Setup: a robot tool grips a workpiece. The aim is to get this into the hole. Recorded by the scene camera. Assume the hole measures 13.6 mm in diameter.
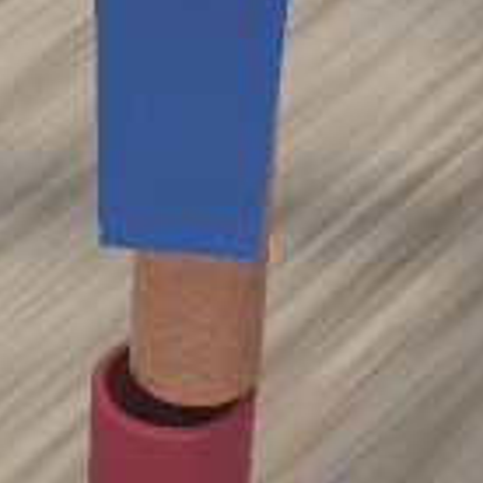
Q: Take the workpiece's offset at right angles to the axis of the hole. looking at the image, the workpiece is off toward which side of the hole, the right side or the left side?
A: the right side
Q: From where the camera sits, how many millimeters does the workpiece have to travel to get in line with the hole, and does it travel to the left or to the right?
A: 1.9 mm, to the left
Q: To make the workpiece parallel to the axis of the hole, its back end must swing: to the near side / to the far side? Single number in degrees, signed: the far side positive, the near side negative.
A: 2
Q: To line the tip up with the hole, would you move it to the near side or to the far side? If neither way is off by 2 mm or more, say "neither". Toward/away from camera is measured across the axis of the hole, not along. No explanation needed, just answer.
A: neither
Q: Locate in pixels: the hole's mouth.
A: [174, 381]
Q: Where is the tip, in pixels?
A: [194, 373]
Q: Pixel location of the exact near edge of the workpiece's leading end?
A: [193, 407]
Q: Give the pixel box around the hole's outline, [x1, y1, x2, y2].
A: [104, 337, 244, 427]
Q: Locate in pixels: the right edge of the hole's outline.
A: [244, 385]
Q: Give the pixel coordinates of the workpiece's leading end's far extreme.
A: [196, 339]
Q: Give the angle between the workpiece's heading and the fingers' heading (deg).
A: 3°
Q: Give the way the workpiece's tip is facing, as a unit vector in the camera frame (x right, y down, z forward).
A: [-0.06, 0.85, 0.52]
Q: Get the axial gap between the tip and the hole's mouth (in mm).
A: 1.3 mm
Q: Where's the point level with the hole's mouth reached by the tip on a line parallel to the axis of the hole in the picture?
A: [194, 383]
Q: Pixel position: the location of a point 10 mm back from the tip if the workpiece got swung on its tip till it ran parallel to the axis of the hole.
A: [199, 290]
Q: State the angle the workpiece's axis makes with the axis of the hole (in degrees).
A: 2°
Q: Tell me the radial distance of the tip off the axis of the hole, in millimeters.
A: 1.9 mm
